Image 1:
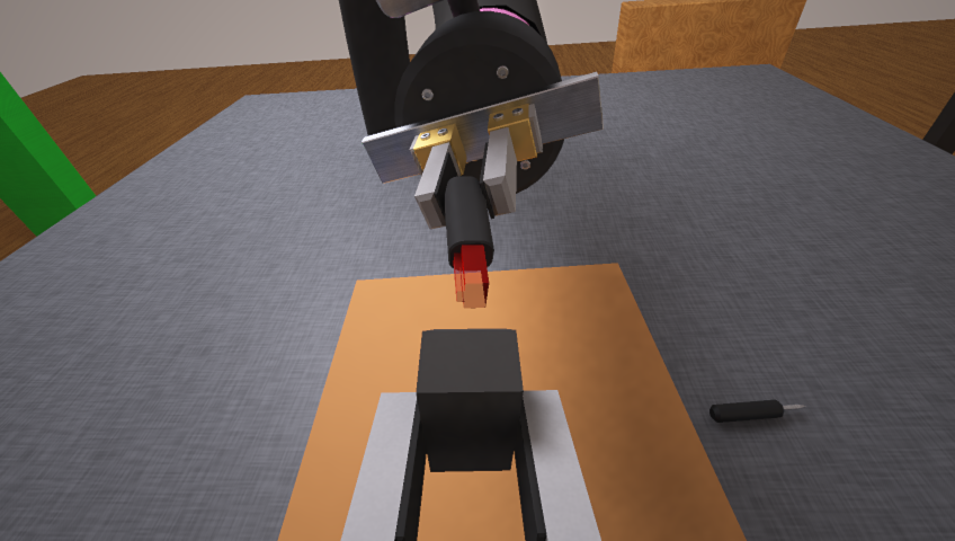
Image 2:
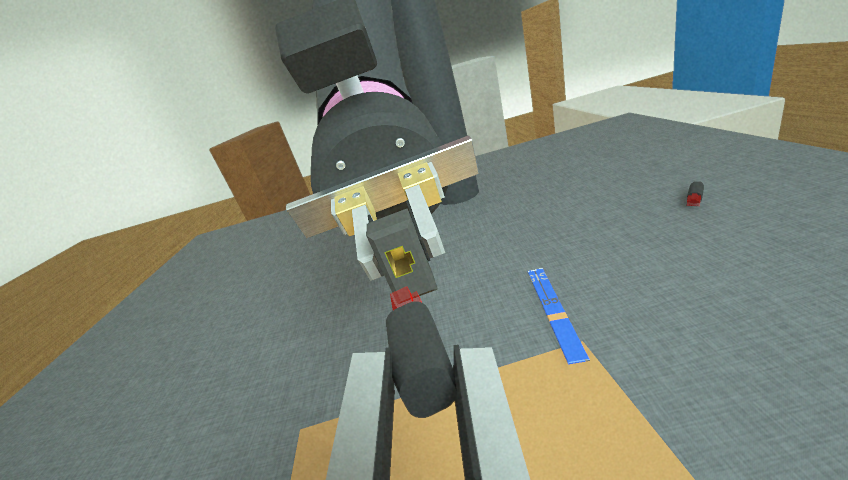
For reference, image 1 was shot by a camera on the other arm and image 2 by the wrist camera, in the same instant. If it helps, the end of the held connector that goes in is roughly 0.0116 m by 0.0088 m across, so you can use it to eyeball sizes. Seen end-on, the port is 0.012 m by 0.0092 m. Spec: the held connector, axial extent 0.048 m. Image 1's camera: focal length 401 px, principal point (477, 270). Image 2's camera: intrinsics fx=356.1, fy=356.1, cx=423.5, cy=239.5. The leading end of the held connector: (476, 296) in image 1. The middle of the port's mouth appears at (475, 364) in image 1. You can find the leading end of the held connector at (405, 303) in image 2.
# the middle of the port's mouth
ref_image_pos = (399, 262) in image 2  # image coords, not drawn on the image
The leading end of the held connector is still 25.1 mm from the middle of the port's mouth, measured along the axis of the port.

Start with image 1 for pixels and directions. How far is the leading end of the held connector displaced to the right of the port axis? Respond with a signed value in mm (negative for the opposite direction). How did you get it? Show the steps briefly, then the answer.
Leading end at (476, 296), port at (475, 364)
Gap along the axis ≈ 25.1 mm
Pushed straight in, it lands at (478, 373)
Its miss has a component of 2.8 px to the right
Scale that way ≈ 4.25 px/mm
Offset = 2.8 / 4.25 = 0.7 mm
=> 0.7
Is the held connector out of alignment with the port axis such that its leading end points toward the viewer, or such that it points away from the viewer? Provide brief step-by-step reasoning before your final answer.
Leading end at (476, 296)
30 mm back along its center line: (467, 224)
If it were straight, that would be at (474, 232)
The difference has a component of 9.0 px toward the viewer
At about 2.4 px/mm, that's 9.0 / 2.4 = 3.8 mm
Its tail end leans asin(3.8 / 30) = 7° that way, so its leading end points away from the viewer
=> away
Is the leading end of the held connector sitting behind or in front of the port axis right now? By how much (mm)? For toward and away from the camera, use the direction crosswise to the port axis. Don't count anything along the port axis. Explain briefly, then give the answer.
Image 1: leading end at (476, 296), port at (475, 364)
Image 2: leading end at (405, 303), port at (399, 262)
Let g be the gap along the axis, d the offset away from image 1's camera, and s the offset to the right in image 1
s ≈ 0.7 mm
In image 1 it looks 18.6 mm out along the axis: 0.83 g - 0.56 d = 18.6
In image 2 it looks 14.6 mm out along the axis: 0.44 g + 0.87 d + 0.19 s = 14.6
Solving: g = 25.1 mm, d = 3.9 mm
=> behind, 3.9 mm
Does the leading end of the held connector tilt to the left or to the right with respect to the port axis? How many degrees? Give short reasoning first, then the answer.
Leading end at (476, 296)
30 mm back along its center line: (467, 224)
If it were straight, that would be at (474, 232)
The difference has a component of 6.8 px to the left
At about 2.98 px/mm, that's 6.8 / 2.98 = 2.3 mm
Its tail end leans asin(2.3 / 30) = 4° that way, so its leading end points to the right
=> right, 4°
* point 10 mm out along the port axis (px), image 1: (474, 330)
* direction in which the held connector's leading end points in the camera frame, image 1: [0.10, 0.76, -0.64]
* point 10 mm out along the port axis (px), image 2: (400, 273)
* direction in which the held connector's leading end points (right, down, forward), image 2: [-0.16, -0.25, 0.96]
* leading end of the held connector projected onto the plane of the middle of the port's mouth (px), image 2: (400, 270)
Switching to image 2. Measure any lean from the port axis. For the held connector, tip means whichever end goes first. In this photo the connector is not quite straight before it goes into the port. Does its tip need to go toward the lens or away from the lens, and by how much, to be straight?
Toward the lens, 8°
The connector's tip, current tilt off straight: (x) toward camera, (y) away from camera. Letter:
y
